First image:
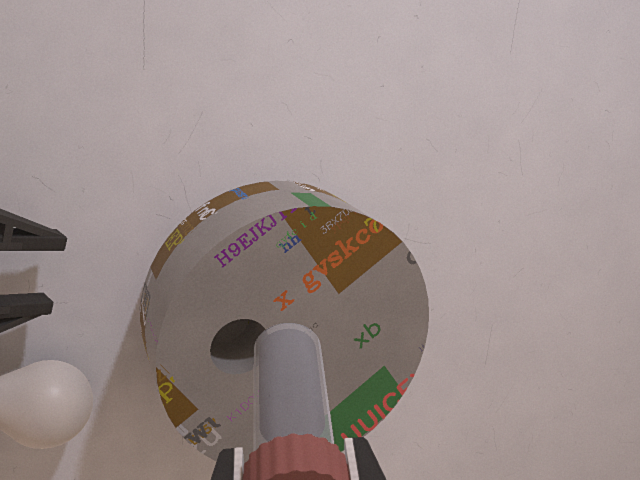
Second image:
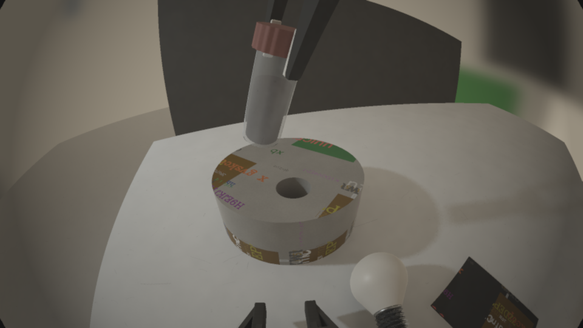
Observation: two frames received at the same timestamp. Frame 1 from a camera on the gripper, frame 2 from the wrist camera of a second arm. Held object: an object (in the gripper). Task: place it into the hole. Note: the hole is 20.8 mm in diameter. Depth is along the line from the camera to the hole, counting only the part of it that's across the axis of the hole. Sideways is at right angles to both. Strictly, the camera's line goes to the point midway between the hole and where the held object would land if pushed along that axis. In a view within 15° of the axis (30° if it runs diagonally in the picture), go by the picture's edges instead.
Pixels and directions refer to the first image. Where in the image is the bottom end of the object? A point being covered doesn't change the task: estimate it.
(287, 347)
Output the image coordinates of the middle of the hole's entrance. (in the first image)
(240, 346)
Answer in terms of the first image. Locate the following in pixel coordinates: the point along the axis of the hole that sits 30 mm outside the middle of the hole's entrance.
(267, 391)
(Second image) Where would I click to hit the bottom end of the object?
(261, 136)
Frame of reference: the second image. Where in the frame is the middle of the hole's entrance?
(293, 187)
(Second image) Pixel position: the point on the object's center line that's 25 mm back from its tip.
(270, 92)
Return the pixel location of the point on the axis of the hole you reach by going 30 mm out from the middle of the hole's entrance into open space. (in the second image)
(292, 139)
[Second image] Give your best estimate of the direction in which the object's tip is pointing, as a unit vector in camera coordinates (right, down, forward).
[-0.25, 0.72, 0.65]
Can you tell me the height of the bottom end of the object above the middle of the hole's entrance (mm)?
31.9
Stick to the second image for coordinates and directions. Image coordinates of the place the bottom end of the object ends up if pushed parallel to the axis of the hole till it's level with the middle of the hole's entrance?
(266, 187)
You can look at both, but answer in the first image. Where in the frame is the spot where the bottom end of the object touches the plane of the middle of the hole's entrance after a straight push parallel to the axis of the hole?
(255, 304)
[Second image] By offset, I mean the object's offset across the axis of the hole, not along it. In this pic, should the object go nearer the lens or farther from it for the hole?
Nearer
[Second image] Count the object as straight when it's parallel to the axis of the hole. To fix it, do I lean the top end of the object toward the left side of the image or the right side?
Left side
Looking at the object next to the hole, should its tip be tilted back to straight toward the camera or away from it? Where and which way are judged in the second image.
Its tip should be tilted back toward the camera.
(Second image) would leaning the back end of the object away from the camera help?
yes
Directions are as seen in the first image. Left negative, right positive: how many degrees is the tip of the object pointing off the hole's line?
20°
